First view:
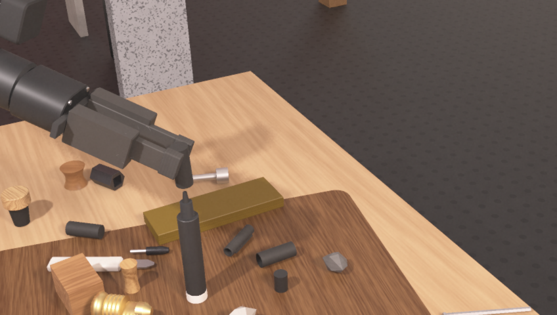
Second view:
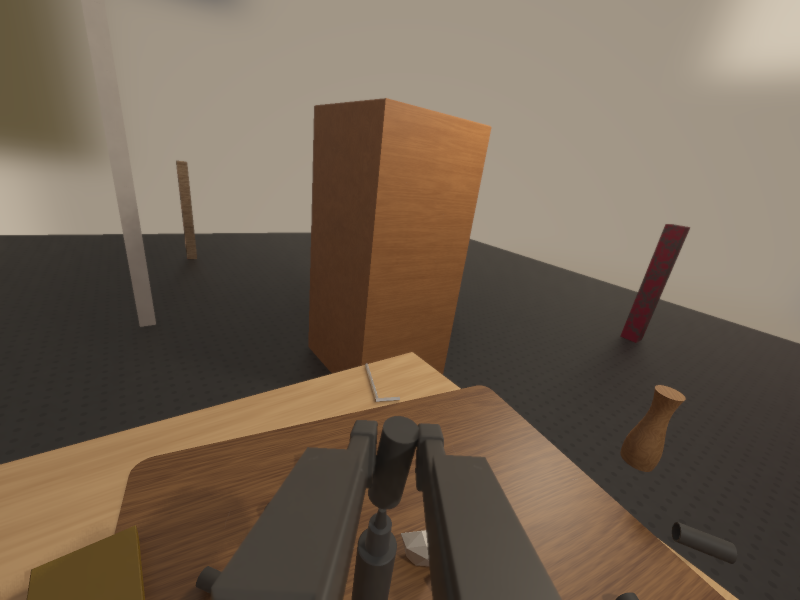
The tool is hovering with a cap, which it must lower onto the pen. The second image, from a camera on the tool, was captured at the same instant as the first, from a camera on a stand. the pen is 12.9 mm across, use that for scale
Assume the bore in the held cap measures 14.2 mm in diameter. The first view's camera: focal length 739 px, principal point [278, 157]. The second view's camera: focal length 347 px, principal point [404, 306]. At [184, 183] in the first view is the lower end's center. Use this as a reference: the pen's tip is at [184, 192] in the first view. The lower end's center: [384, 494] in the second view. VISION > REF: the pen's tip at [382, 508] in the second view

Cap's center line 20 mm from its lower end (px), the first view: [181, 165]
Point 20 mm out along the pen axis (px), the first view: [182, 173]
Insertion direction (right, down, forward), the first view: [0.04, 0.87, 0.49]
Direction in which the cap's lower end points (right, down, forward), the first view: [0.06, 0.83, 0.56]
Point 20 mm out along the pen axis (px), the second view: [386, 479]
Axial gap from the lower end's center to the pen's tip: 9.2 mm
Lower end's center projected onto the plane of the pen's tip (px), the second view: [382, 507]
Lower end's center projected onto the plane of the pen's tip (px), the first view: [185, 192]
